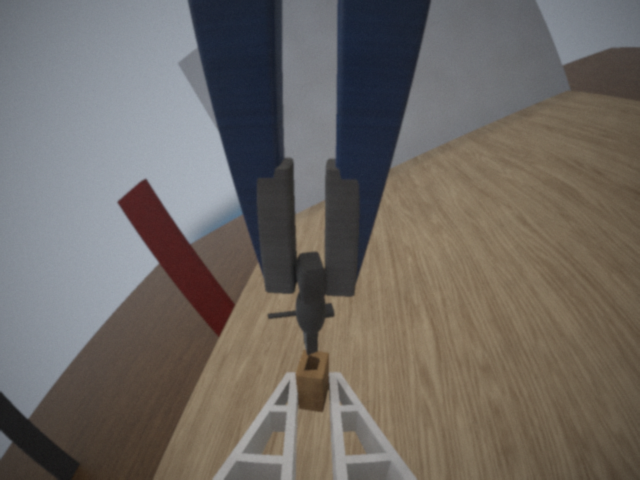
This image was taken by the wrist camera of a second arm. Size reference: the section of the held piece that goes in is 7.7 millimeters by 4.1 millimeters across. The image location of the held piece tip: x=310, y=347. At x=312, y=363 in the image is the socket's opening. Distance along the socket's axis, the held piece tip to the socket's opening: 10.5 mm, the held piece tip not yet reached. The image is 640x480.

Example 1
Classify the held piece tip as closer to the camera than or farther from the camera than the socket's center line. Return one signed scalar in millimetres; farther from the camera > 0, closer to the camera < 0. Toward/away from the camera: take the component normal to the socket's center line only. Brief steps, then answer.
Tip at x=310, y=347, socket at x=312, y=363
Gap along the axis ≈ 10.5 mm
Pushed straight in, it lands at x=311, y=366
Its miss has a component of 3.1 px closer to the camera
Scale that way ≈ 1.87 px/mm
Offset = 3.1 / 1.87 = 1.7 mm
Answer: -1.7
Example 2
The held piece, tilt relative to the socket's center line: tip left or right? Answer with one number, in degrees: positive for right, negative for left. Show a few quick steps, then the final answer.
Tip at x=310, y=347
30 mm back along its center line: x=310, y=285
If it were straight, that would be at x=308, y=277
The difference has a component of 2.3 px right
At about 3.28 px/mm, that's 2.3 / 3.28 = 0.7 mm
Its rear end leans asin(0.7 / 30) = 1° that way, so its tip points left
Answer: -1
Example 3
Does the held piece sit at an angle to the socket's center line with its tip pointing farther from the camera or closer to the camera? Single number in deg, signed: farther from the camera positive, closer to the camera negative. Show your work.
Tip at x=310, y=347
30 mm back along its center line: x=310, y=285
If it were straight, that would be at x=308, y=277
The difference has a component of 7.4 px closer to the camera
At about 1.77 px/mm, that's 7.4 / 1.77 = 4.2 mm
Its rear end leans asin(4.2 / 30) = 8° that way, so its tip points farther from the camera
Answer: 8
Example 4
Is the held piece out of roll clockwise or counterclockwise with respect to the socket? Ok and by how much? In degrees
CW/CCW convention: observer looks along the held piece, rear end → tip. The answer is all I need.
counterclockwise, 22°
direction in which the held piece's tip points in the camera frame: [-0.02, 0.83, 0.55]
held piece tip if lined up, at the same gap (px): x=311, y=343
